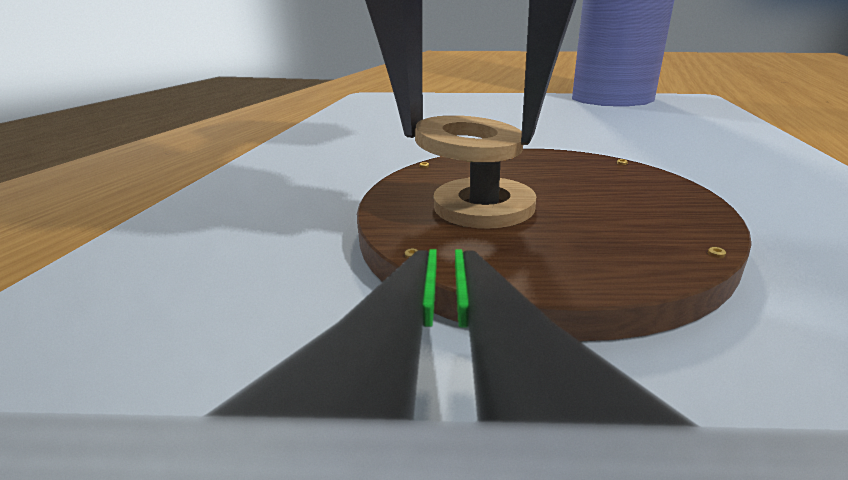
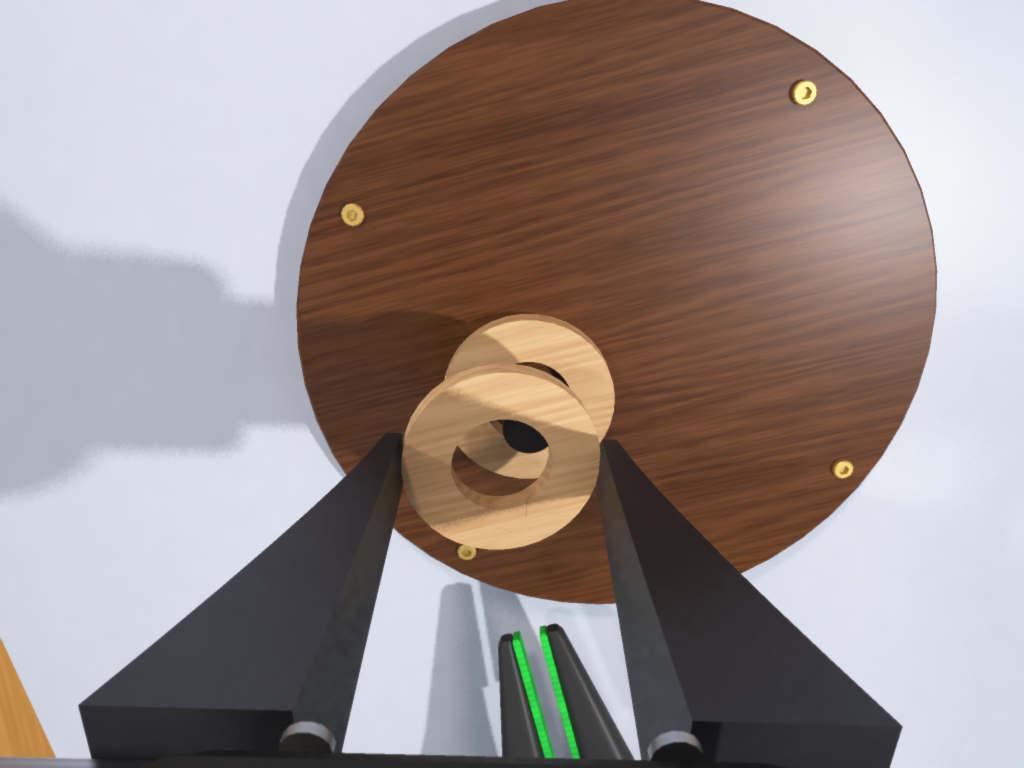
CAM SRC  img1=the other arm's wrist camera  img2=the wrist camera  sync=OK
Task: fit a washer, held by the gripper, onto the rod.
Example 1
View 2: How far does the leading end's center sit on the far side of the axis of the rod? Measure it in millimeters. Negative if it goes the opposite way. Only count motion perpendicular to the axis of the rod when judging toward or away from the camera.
2.1
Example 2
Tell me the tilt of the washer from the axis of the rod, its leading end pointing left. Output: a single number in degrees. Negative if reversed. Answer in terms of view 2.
6
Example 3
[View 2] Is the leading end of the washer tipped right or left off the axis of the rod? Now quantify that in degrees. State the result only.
6 degrees left
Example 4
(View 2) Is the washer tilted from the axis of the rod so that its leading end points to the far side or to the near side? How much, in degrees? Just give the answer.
0 degrees
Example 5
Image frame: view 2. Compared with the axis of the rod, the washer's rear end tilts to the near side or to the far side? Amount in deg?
0 degrees
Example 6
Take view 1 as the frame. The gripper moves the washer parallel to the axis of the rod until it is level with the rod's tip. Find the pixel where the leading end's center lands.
[468, 160]
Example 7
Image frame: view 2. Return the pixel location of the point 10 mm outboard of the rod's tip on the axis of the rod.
[530, 451]
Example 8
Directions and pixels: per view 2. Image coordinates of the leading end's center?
[499, 453]
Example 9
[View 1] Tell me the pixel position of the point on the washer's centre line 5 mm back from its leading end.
[469, 130]
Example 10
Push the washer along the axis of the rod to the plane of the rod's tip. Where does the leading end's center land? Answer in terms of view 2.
[500, 438]
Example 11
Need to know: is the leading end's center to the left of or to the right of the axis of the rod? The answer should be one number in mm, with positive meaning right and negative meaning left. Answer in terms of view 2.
-6.2
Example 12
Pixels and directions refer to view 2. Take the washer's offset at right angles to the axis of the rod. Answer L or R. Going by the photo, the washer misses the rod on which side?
L
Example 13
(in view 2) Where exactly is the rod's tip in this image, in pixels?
[529, 429]
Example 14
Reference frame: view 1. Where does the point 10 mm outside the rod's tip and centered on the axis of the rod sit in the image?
[486, 134]
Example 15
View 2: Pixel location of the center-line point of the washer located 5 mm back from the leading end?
[502, 465]
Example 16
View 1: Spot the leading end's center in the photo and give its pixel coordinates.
[468, 143]
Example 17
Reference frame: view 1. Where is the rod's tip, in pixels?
[485, 160]
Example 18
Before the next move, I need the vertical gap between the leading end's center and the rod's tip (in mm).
6.7
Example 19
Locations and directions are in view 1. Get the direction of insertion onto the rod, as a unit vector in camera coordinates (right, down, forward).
[0.03, 0.88, 0.47]
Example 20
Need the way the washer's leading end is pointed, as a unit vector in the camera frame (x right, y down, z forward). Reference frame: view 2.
[-0.10, -0.38, 0.92]
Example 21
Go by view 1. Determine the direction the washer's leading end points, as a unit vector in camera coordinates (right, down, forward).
[-0.07, 0.87, 0.49]
